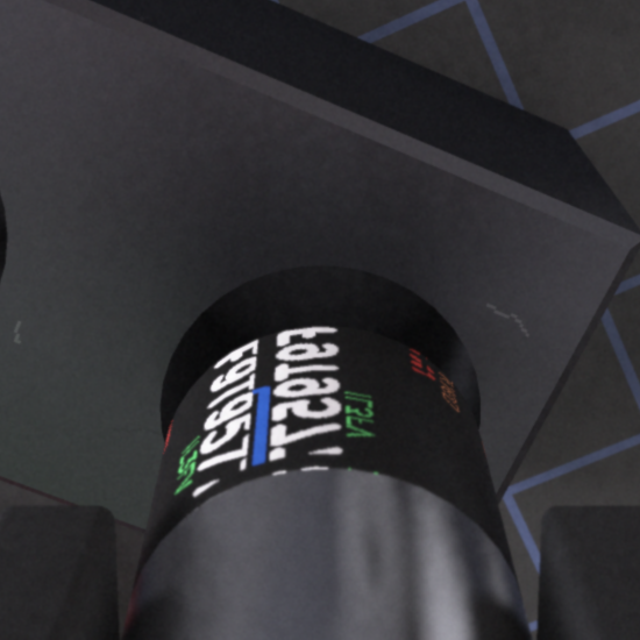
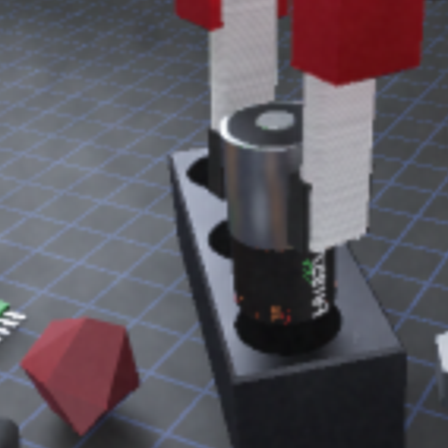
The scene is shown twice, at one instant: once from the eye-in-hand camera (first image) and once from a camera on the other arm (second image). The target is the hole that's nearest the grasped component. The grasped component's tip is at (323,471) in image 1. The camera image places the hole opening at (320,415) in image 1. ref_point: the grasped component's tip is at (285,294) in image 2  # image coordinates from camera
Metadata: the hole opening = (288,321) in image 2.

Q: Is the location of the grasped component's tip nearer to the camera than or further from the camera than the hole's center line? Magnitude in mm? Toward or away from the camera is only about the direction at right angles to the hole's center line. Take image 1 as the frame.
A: Further, 0.5 mm
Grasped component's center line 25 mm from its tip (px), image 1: (326,626)
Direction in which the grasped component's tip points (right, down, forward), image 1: [-0.01, -0.31, 0.95]
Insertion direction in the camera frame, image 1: [-0.01, -0.31, 0.95]
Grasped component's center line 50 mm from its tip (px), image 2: (277,156)
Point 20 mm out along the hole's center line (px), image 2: (285,270)
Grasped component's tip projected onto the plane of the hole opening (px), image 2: (287,322)
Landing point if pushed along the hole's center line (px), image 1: (323,419)
